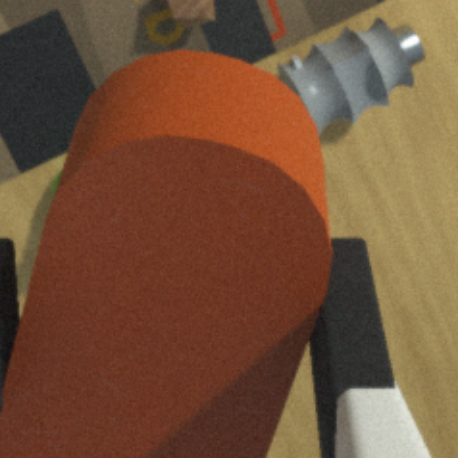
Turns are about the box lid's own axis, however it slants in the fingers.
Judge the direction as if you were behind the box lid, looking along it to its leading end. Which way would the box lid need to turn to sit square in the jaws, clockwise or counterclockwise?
Counterclockwise
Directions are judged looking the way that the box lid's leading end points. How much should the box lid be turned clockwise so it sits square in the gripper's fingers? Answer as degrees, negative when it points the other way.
-15
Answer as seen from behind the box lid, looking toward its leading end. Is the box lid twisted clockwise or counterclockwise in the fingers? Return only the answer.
Clockwise
